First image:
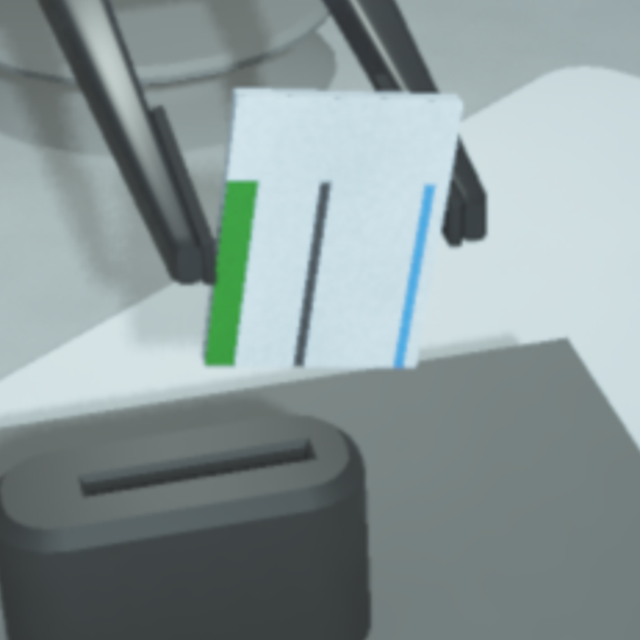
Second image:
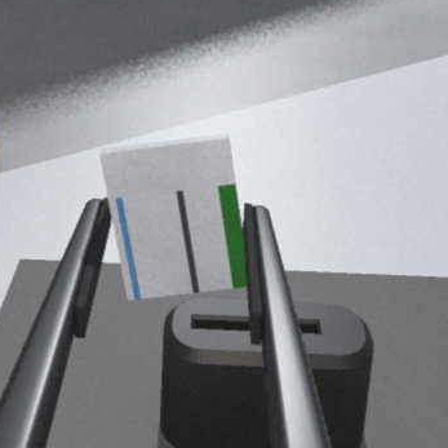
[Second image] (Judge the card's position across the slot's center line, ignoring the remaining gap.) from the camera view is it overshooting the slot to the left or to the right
to the left
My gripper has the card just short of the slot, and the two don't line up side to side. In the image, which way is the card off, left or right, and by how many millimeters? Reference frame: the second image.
Left, 14 mm
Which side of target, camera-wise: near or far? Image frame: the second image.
Near.
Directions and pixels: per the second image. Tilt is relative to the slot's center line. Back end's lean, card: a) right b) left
b
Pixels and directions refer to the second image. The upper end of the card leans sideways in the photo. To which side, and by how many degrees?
Left, 10°
